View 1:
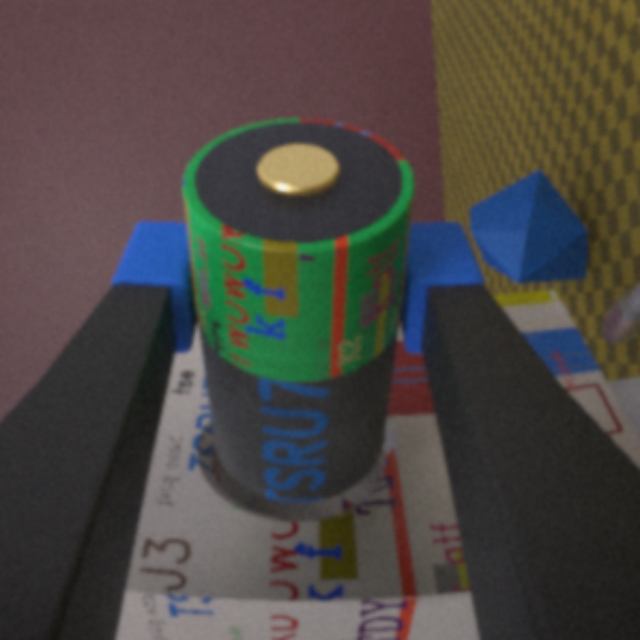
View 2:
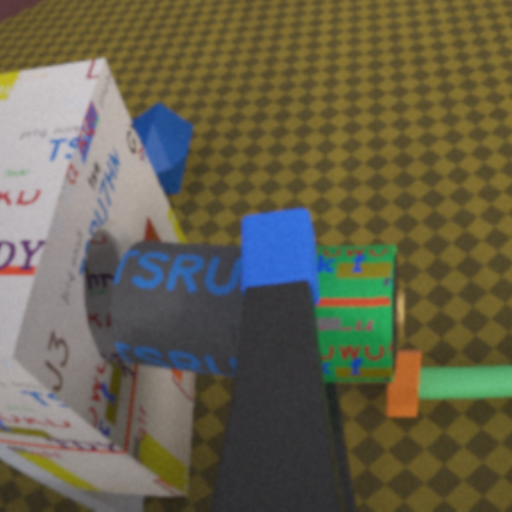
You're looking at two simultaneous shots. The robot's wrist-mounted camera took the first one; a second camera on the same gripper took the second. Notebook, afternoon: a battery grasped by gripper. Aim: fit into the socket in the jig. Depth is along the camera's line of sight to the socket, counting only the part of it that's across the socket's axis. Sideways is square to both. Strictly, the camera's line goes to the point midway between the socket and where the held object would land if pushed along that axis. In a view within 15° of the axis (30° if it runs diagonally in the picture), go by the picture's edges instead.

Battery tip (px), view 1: (299, 433)
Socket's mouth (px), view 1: (298, 447)
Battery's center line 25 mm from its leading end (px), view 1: (298, 327)
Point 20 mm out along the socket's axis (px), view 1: (298, 354)
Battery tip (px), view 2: (140, 302)
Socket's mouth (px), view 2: (117, 294)
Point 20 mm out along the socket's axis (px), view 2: (212, 289)
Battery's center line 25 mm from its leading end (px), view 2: (261, 312)
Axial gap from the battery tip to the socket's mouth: 5.1 mm
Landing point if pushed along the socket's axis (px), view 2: (116, 302)
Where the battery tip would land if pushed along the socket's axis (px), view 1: (298, 455)
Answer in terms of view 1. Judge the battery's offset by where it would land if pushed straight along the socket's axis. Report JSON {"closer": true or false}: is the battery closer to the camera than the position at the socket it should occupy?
{"closer": true}
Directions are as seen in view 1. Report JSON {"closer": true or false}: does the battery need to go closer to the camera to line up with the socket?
{"closer": false}
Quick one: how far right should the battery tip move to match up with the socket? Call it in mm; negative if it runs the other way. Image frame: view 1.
-0.1
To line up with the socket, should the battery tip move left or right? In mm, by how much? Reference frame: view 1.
Left, 0.1 mm
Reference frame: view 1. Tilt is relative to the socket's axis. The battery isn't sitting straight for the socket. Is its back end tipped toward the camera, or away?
Toward
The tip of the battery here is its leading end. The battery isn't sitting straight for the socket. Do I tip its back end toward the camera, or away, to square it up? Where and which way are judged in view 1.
Away
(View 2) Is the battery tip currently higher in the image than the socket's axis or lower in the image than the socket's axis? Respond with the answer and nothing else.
Lower
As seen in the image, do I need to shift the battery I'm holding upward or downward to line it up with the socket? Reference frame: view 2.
upward
